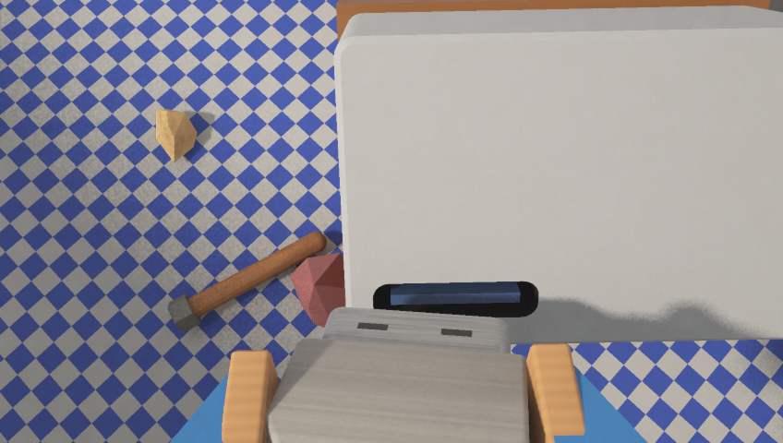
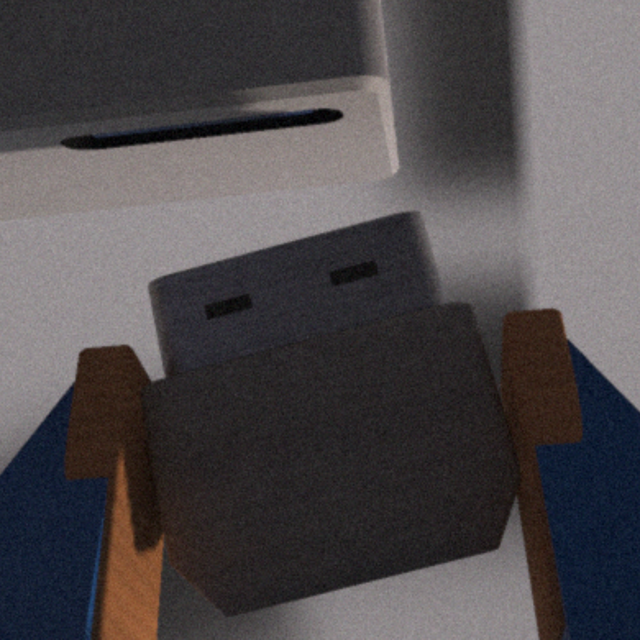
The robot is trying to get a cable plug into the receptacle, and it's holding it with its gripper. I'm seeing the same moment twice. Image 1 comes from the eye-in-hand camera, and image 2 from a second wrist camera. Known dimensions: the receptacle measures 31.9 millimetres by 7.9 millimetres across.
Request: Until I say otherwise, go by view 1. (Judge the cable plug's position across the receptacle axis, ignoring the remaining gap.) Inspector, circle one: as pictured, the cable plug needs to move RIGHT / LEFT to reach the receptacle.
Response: Right
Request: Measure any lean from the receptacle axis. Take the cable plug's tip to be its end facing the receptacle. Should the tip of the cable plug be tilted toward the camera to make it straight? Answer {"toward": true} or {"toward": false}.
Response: {"toward": false}
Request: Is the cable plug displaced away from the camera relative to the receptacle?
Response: No
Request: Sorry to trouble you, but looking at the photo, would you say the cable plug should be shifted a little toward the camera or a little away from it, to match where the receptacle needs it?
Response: away
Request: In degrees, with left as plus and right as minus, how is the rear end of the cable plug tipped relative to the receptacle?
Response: +9.8°
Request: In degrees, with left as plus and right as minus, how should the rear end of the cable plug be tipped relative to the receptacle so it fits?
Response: -9.8°
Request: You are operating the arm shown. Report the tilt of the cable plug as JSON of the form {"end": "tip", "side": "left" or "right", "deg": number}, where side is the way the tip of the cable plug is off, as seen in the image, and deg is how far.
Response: {"end": "tip", "side": "right", "deg": 9.8}
